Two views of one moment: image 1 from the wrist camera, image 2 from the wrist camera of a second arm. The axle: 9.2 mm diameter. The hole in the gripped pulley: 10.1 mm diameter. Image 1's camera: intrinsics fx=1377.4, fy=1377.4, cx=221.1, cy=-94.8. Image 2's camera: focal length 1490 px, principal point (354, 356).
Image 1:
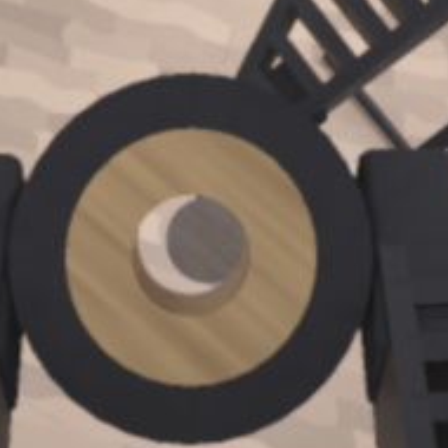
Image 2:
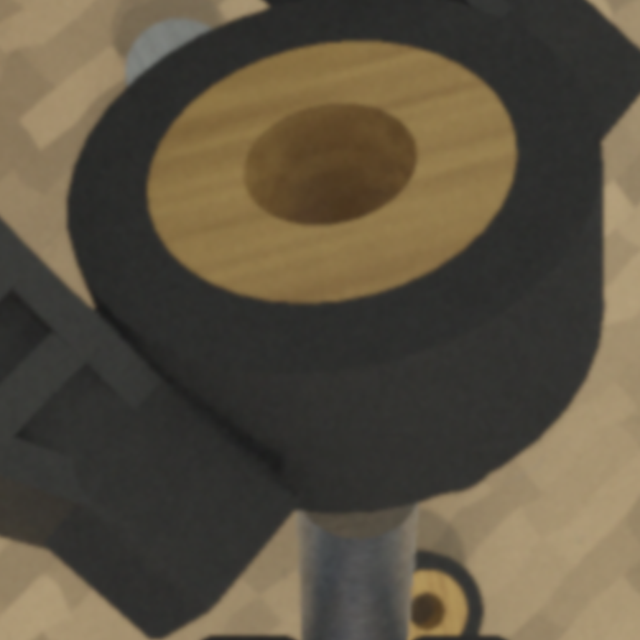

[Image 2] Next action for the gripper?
Tilt the gripped pulley's tail end 8° right, pivoting on its leading end. Then slide it straight on.
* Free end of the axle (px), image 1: (208, 239)
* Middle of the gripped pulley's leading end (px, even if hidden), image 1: (191, 238)
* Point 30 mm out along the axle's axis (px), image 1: (179, 237)
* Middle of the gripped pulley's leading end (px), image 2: (361, 318)
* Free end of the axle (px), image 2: (357, 486)
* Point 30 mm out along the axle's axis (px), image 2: (364, 192)
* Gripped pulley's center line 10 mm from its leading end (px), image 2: (339, 209)
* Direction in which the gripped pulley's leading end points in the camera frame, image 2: [0.13, 0.63, 0.77]
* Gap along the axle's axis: 19 mm
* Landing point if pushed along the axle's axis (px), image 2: (357, 486)
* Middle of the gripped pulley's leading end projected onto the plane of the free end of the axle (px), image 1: (207, 240)
